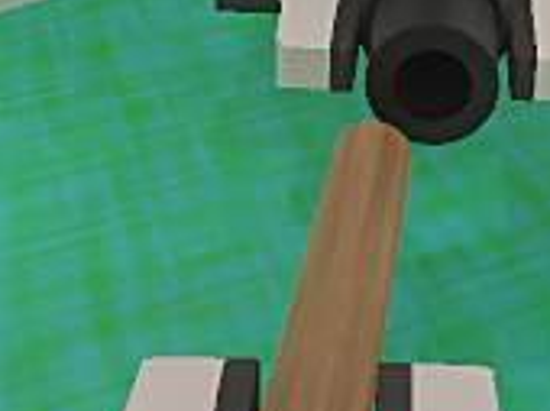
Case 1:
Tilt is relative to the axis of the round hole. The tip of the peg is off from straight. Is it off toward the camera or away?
away
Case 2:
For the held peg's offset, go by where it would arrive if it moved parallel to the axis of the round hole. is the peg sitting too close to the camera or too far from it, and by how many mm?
too far from the camera, 4.7 mm
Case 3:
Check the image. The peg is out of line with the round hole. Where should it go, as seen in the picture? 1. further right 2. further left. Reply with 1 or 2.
1
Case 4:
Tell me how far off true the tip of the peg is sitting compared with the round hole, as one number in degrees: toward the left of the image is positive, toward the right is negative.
-2.7°
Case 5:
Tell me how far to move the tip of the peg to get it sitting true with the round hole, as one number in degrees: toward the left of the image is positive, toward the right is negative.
2.7°
